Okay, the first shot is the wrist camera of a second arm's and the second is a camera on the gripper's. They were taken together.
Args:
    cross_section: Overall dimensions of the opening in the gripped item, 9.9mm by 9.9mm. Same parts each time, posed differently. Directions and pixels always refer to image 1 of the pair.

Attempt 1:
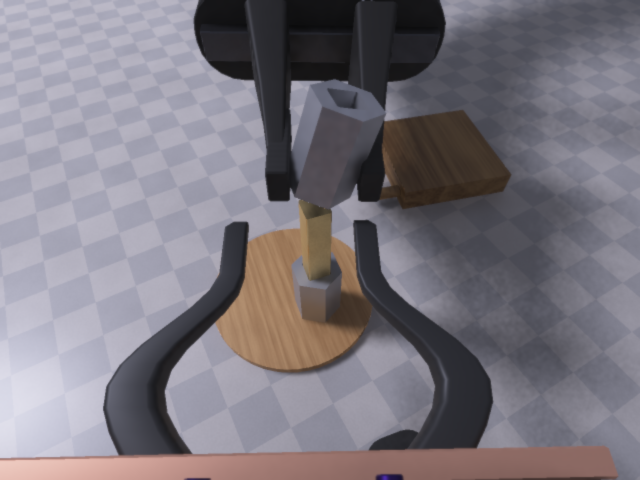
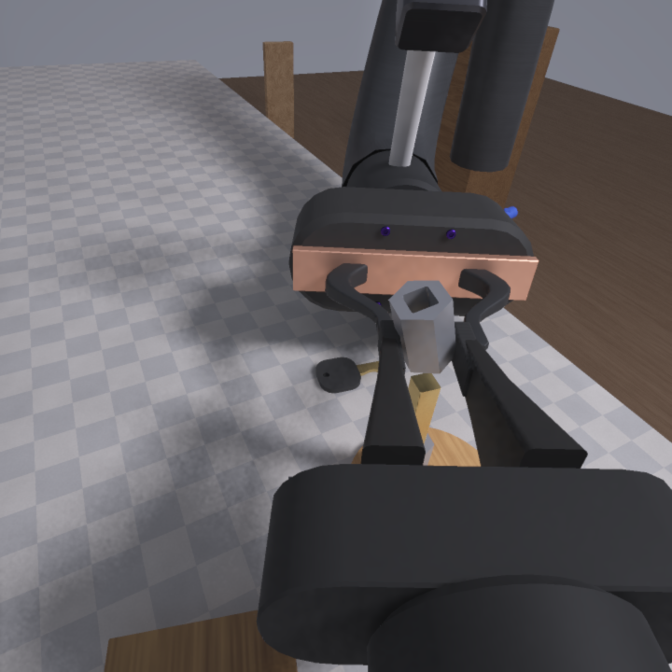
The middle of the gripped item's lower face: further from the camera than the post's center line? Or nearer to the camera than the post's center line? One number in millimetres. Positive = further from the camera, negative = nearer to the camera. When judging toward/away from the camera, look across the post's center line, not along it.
-3
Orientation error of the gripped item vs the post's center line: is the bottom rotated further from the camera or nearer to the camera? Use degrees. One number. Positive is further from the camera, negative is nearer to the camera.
-7
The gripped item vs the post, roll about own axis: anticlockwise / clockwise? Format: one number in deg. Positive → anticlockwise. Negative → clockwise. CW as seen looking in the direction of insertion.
-3
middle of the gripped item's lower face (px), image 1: x=317, y=186
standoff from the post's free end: 13 mm

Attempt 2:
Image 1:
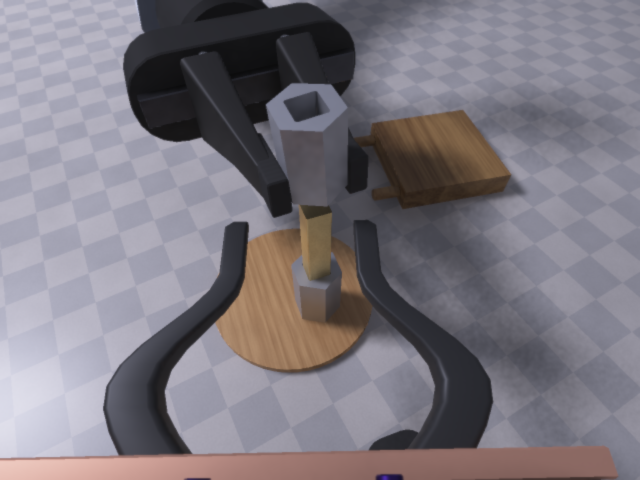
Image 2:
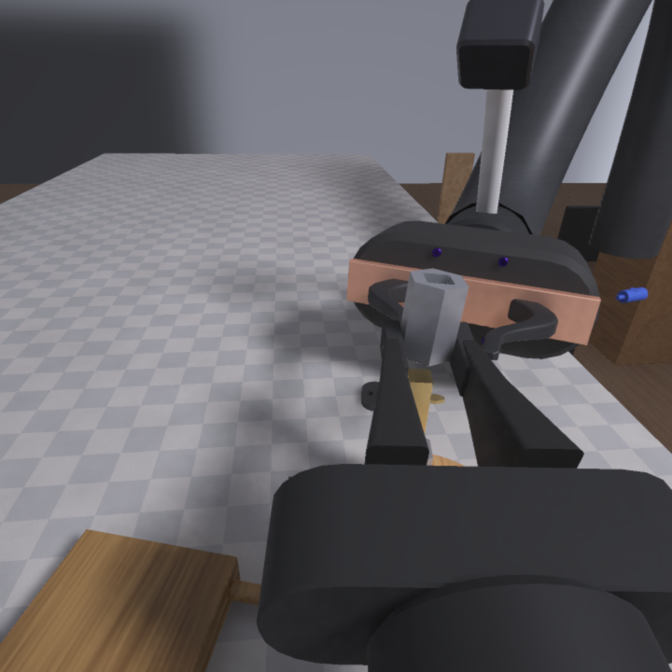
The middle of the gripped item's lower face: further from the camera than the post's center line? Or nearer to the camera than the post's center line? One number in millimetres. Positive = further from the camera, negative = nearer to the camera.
0
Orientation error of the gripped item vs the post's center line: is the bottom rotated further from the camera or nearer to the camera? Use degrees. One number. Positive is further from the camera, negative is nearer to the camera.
4
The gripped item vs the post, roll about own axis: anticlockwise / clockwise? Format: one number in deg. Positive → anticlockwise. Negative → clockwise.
3
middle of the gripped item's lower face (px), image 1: x=314, y=183
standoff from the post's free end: 11 mm
